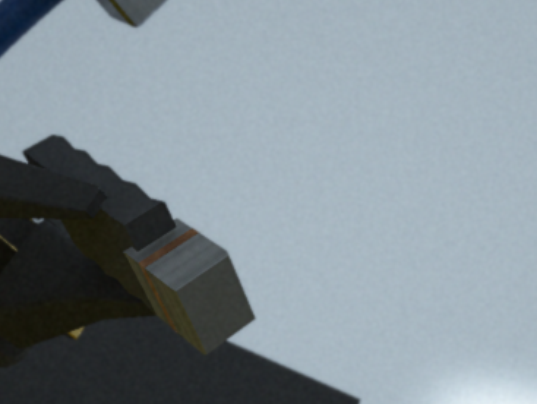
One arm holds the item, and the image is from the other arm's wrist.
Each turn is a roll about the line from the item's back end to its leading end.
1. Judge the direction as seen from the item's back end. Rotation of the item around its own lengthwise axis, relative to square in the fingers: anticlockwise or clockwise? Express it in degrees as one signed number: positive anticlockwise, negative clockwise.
16
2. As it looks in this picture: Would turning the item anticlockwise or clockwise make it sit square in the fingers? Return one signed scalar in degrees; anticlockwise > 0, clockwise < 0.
16
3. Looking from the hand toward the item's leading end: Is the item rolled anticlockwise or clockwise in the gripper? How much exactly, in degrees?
Anticlockwise, 16°
